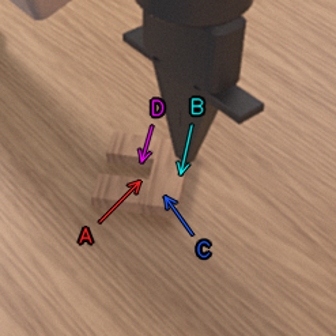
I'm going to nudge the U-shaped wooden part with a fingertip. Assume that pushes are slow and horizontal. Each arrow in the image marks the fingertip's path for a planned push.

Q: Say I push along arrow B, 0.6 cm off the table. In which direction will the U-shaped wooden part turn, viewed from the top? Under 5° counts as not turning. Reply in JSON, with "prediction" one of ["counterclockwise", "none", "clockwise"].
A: {"prediction": "clockwise"}
